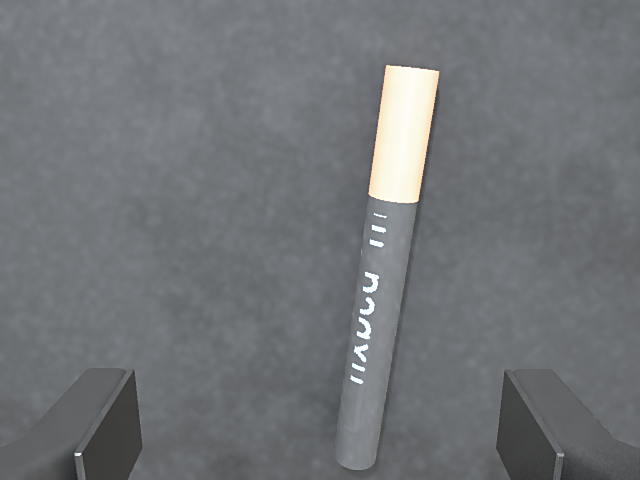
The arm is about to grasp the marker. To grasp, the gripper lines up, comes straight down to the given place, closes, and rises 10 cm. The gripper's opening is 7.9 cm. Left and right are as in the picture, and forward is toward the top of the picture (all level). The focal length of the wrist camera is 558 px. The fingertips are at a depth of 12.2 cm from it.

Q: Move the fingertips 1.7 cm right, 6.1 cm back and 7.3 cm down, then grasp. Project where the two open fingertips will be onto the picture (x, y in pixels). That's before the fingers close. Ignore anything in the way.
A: (259, 439) and (469, 439)

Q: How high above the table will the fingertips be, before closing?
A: 0.7 cm

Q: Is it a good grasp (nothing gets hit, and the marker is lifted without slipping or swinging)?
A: Yes.
